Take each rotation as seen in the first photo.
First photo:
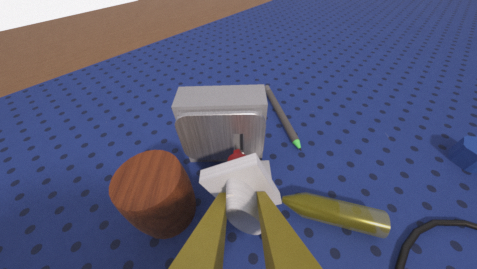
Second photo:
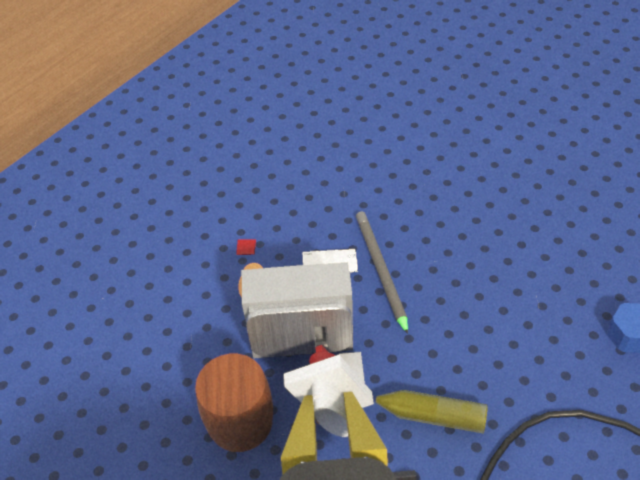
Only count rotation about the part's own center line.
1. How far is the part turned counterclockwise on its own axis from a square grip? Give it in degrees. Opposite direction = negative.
23
